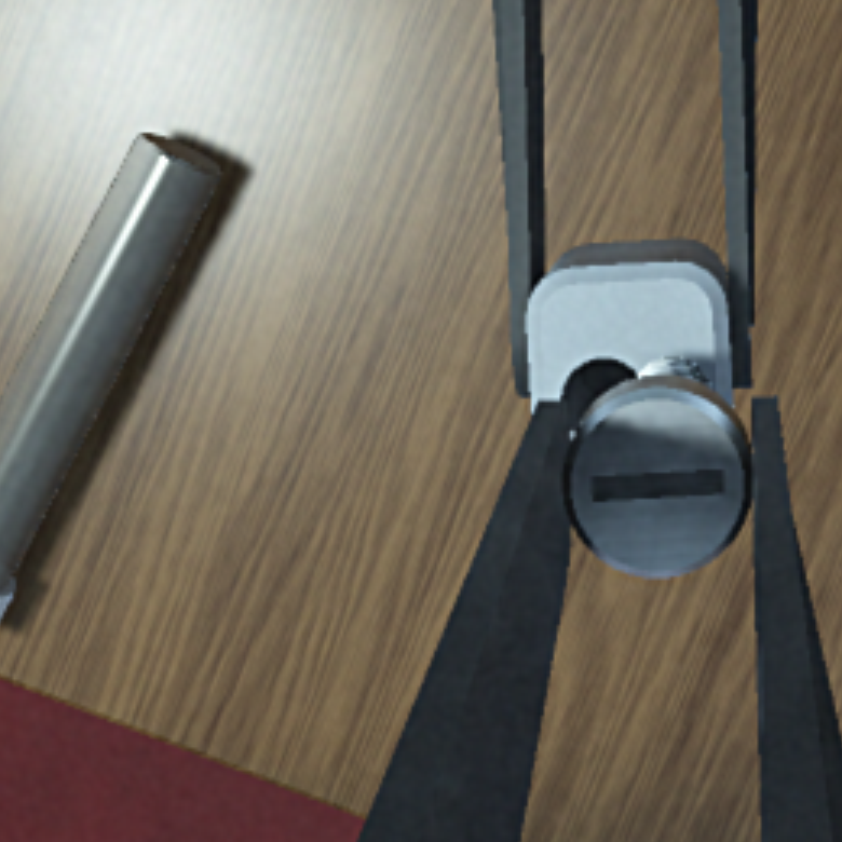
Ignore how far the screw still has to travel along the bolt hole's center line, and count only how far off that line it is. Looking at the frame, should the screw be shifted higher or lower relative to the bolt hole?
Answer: Lower
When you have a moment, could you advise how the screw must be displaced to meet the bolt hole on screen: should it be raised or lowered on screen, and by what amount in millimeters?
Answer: Lowered, 0.9 mm
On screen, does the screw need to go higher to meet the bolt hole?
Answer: No
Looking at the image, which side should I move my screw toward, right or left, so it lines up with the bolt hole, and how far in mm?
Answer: Left, 8.5 mm
